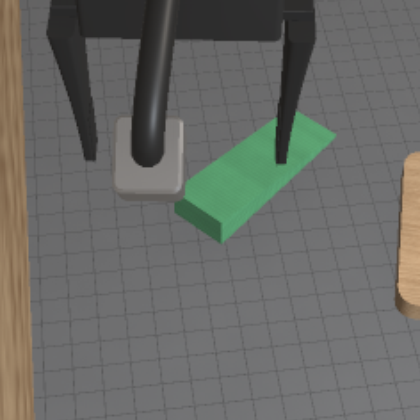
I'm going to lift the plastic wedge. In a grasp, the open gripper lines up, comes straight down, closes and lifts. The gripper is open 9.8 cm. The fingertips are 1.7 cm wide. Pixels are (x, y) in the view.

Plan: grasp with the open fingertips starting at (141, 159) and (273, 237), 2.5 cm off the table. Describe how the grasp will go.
The fingers miss it, and close on air.
